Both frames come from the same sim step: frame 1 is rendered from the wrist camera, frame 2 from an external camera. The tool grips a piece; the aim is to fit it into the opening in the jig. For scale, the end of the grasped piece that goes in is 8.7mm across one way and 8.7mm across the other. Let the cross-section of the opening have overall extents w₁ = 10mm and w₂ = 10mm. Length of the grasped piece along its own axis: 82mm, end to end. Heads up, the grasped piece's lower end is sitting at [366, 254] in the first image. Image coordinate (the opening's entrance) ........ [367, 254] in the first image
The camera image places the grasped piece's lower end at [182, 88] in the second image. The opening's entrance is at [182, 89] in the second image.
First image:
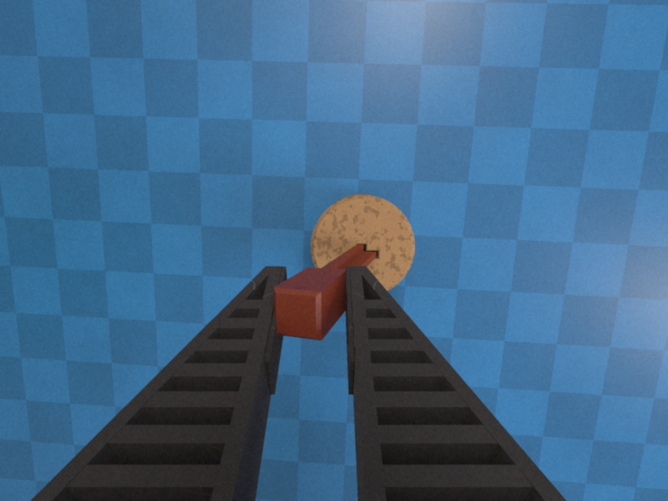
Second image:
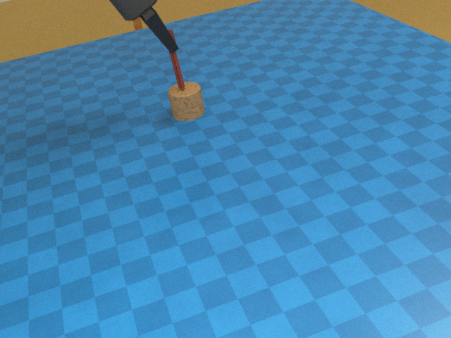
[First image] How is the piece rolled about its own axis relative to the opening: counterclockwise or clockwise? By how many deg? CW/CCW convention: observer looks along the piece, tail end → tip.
1 deg clockwise

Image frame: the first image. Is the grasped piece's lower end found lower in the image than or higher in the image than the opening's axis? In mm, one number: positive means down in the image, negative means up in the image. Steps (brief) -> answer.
Tip at [366, 254], opening at [367, 254]
Gap along the axis ≈ 2.1 mm
Pushed straight in, it lands at [366, 253]
Its miss has a component of 1.5 px up in the image
Scale that way ≈ 2.15 px/mm
Offset = 1.5 / 2.15 = 0.7 mm
So: -0.7

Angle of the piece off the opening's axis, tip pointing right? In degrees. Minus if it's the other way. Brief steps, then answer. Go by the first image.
Tip at [366, 254]
50 mm back along its center line: [334, 281]
If it were straight, that would be at [371, 282]
The difference has a component of 37.4 px left
At about 3.14 px/mm, that's 37.4 / 3.14 = 11.9 mm
Its tail end leans asin(11.9 / 50) = 14° that way, so its tip points right
So: 14
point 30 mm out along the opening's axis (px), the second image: [178, 70]
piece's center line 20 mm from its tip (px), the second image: [178, 74]
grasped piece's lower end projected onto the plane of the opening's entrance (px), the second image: [182, 89]

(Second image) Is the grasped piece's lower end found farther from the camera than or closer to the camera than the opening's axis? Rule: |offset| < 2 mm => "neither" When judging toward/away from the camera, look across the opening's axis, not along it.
neither

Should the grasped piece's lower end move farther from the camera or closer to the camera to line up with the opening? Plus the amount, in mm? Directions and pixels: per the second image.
0.8 mm closer
